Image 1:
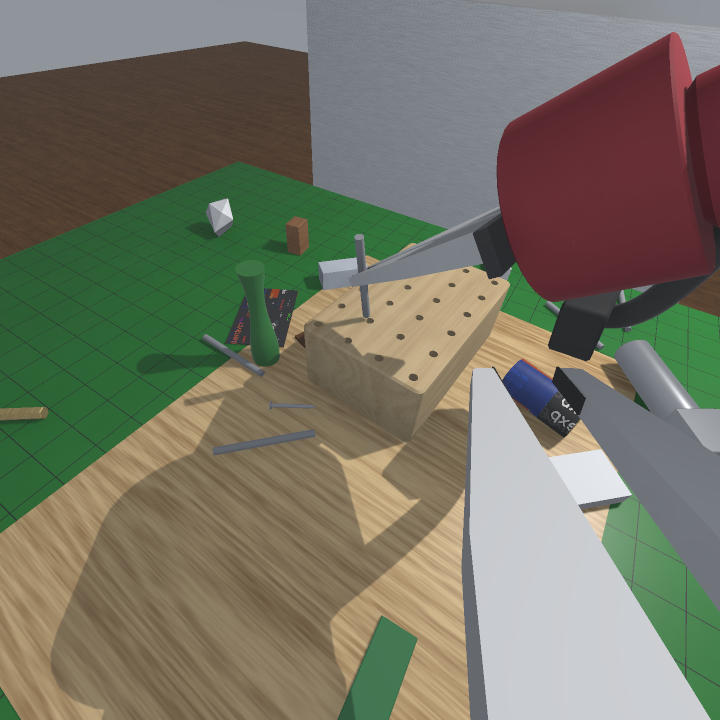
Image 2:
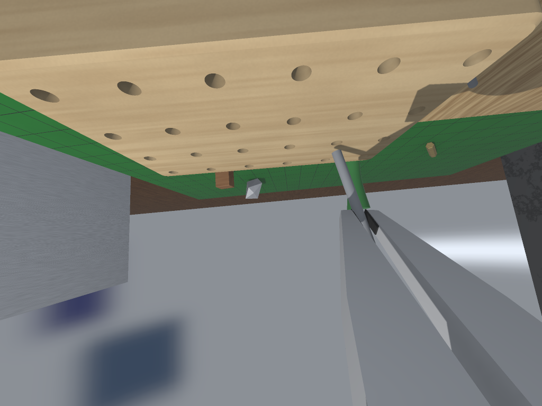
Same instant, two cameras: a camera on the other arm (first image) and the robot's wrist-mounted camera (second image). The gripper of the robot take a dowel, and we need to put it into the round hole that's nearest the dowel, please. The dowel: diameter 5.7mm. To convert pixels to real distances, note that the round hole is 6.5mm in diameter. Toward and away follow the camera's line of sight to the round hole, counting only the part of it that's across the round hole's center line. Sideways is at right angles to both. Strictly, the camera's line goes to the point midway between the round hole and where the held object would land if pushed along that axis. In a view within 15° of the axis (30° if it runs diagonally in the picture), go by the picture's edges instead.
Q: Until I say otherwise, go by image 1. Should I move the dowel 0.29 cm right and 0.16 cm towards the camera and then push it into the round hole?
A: No. Swing the dowel's tail end 6° right and 10° away from the camera, pivoting on its tip. Then make that move, and slide it straight in.
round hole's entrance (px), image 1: [369, 320]
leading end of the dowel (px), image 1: [366, 315]
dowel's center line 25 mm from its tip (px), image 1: [364, 292]
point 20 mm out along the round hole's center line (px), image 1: [371, 300]
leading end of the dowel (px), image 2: [336, 151]
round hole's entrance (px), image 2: [336, 143]
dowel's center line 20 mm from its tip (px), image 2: [347, 182]
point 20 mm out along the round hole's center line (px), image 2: [341, 175]
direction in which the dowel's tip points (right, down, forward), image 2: [-0.28, -0.95, 0.15]
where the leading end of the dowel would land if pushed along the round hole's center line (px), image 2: [335, 145]
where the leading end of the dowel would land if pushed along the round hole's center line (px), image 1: [366, 319]

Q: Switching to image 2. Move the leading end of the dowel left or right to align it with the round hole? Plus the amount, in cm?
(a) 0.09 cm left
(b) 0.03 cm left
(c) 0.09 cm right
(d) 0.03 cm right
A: c

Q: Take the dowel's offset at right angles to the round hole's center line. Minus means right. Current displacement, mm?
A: 0.9 mm
